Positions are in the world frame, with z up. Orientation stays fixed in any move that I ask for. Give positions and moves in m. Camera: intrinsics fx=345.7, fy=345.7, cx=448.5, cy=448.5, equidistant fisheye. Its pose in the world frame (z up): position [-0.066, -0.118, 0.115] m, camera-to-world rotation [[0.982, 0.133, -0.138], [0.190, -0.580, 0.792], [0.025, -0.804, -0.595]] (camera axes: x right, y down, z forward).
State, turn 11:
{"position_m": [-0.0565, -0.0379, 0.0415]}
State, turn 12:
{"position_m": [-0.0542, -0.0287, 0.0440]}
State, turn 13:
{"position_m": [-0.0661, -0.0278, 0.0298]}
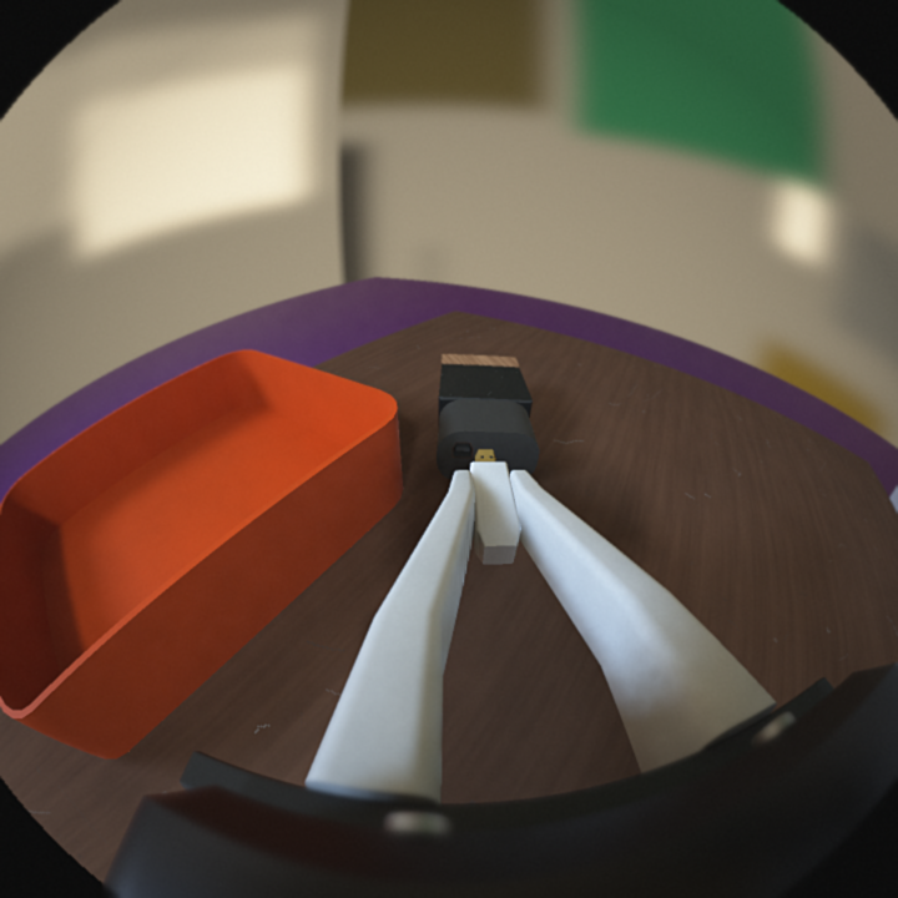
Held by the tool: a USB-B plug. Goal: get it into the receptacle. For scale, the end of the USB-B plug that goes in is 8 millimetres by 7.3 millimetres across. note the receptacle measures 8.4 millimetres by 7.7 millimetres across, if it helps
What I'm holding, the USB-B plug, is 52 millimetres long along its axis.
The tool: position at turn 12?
[-0.0542, -0.0287, 0.0440]
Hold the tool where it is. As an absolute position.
[-0.0661, -0.0278, 0.0298]
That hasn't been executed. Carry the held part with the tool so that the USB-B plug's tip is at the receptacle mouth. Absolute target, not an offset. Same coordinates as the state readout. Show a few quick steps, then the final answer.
Now at [-0.0661, -0.0278, 0.0298]
Move by [-0.0111, 0.0135, -0.0084]
x: -0.0661 - 0.0111 = -0.0772
y: -0.0278 + 0.0135 = -0.0143
z: 0.0298 - 0.0084 = 0.0214
Answer: [-0.0772, -0.0143, 0.0214]
